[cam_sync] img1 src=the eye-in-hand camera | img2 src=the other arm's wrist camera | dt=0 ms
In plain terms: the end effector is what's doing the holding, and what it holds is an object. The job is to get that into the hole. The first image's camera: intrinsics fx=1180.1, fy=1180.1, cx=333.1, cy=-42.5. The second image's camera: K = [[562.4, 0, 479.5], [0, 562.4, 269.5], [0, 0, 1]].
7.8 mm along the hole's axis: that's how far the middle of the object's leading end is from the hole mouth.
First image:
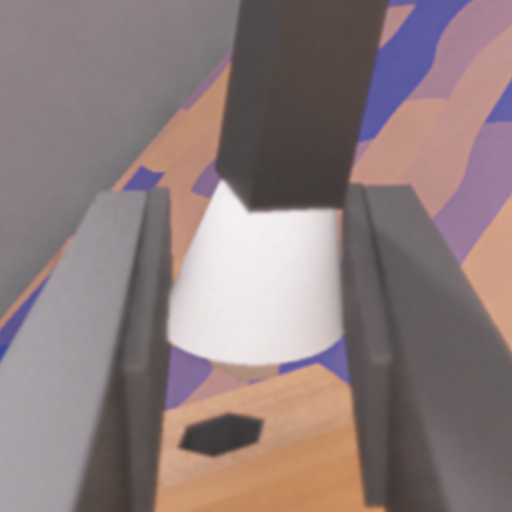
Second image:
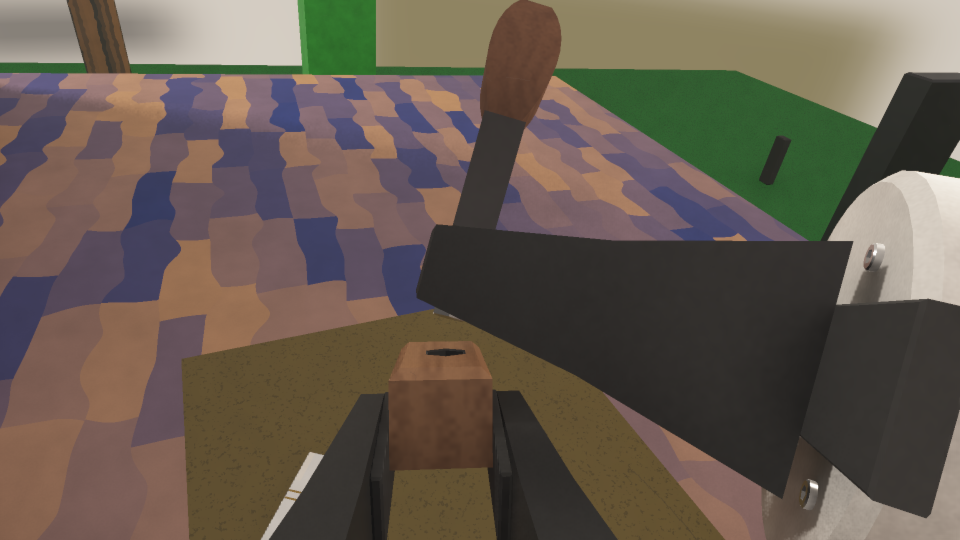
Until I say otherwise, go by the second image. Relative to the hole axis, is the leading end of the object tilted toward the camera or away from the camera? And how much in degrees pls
Toward, 11°
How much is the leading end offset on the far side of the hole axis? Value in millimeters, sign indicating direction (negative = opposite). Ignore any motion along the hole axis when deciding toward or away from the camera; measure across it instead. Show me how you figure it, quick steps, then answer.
The second image: leading end at [448, 317], hole at [445, 352]
The first image: leading end at [246, 360], hole at [221, 433]
Let g be the gap along the axis, d the offset away from the second image's camera, and s the offset to the right in the second image
s ≈ 0.7 mm
In the second image it looks 8.3 mm out along the axis: 0.99 g + 0.17 d = 8.3
In the first image it looks 3.7 mm across the axis (right is positive): 0.96 d + 0.29 s = 3.7
Solving: g = 7.8 mm, d = 3.6 mm
So: 3.6
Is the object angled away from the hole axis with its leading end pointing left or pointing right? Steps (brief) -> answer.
Leading end at [448, 317]
50 mm back along its center line: [500, 132]
If it were straight, that would be at [446, 111]
The difference has a component of 55.5 px right
At about 3.98 px/mm, that's 55.5 / 3.98 = 13.9 mm
Its back end leans asin(13.9 / 50) = 16° that way, so its leading end points left
So: Left
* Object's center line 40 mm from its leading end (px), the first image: [307, 29]
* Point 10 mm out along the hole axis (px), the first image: [211, 348]
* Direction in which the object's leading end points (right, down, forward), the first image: [-0.18, 0.95, 0.25]
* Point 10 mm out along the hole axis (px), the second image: [445, 310]
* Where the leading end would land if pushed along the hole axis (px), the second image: [448, 349]
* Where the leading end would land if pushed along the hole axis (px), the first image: [254, 426]
